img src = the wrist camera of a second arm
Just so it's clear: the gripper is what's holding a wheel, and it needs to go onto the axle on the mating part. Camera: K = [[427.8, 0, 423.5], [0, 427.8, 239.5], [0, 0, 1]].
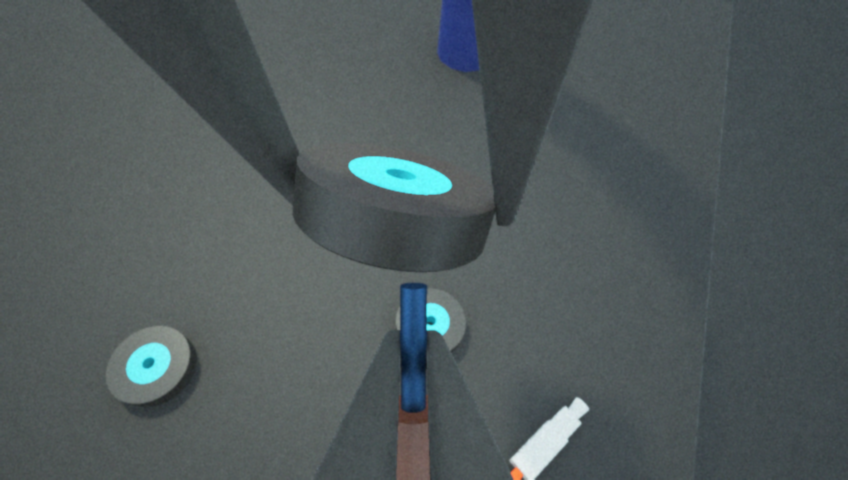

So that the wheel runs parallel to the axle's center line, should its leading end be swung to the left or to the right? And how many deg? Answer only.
Right, 11°

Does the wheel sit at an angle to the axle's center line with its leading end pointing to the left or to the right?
Left

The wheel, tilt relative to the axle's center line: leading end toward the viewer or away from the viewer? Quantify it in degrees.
Away, 17°

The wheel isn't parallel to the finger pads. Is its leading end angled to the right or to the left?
Left
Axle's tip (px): (413, 285)
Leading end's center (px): (391, 223)
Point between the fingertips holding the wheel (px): (403, 215)
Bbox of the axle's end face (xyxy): [400, 282, 427, 289]
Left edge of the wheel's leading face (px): (294, 206)
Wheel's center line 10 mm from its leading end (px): (399, 182)
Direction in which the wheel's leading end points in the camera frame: [-0.21, 0.88, 0.42]
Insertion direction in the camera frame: [-0.01, 0.99, 0.16]
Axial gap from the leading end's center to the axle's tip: 0.0146 m
